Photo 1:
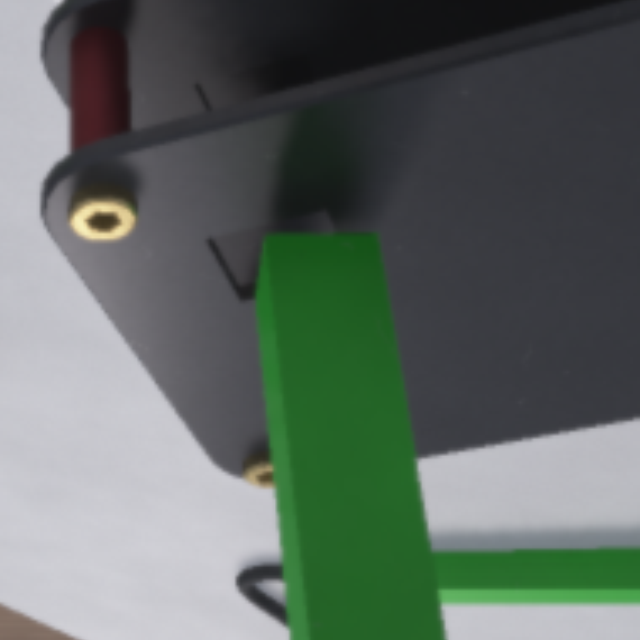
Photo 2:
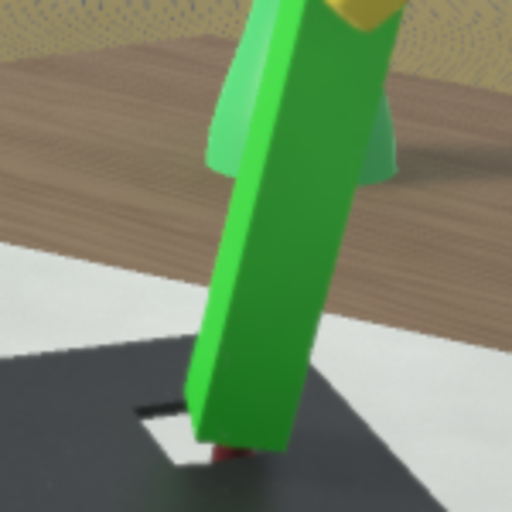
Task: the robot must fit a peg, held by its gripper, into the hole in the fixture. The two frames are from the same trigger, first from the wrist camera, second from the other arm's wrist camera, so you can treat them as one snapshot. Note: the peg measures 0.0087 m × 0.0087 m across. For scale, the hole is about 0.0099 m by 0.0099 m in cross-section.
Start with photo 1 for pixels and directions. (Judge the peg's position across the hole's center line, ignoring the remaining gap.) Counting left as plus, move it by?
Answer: 3 mm

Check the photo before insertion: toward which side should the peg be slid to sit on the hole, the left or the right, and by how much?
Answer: The left, 3 mm
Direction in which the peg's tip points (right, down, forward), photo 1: [-0.01, -0.80, 0.60]
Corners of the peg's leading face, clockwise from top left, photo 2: [184, 392], [271, 402], [284, 454], [194, 444]
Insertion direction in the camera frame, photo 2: [-0.17, 0.91, 0.39]

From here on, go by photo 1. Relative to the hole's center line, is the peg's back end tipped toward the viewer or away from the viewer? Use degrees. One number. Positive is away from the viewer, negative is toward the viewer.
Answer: -2

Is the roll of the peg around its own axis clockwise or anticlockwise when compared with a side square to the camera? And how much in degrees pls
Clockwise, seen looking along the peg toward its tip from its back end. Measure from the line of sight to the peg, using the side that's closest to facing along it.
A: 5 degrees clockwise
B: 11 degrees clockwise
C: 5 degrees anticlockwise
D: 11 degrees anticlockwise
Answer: B
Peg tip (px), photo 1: [314, 265]
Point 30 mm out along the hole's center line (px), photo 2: [257, 151]
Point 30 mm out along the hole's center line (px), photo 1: [320, 610]
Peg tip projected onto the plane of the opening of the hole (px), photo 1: [311, 239]
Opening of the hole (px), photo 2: [199, 430]
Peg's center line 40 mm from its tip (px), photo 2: [331, 40]
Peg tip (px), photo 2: [233, 422]
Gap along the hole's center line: 3 mm
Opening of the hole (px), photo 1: [281, 258]

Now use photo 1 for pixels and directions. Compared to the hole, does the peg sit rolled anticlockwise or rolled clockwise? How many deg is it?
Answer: Clockwise, 21 degrees

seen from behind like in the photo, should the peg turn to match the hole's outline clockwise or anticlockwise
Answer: anticlockwise

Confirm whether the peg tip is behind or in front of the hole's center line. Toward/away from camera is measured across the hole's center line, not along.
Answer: In front
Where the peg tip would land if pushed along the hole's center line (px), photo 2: [228, 445]
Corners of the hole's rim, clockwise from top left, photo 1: [204, 239], [326, 210], [355, 276], [240, 302]

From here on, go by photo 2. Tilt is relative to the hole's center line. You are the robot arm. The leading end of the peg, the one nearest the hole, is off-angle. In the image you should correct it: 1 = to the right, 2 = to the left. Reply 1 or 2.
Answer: 1

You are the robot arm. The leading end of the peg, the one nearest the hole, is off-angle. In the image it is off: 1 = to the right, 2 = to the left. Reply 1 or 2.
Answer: 2

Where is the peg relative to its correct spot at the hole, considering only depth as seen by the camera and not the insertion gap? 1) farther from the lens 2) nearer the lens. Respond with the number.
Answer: 2

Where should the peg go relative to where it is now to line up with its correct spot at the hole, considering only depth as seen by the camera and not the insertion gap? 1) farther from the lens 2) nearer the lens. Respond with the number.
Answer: 1
